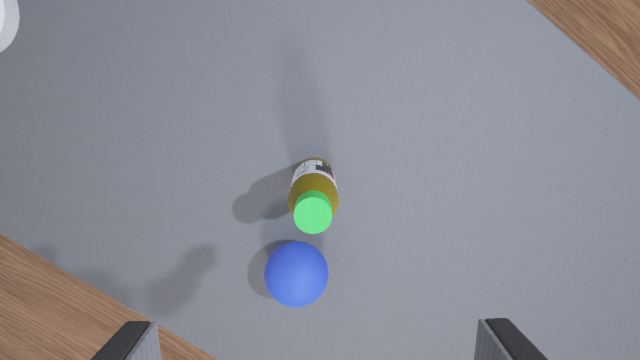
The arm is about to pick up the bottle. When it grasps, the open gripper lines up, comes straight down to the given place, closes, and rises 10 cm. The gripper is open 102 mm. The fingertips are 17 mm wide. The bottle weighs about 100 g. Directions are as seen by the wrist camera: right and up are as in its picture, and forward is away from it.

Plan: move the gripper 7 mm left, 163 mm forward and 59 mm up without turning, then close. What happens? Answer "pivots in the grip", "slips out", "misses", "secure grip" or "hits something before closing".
misses

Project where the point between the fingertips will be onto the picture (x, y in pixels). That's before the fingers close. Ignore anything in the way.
(310, 171)
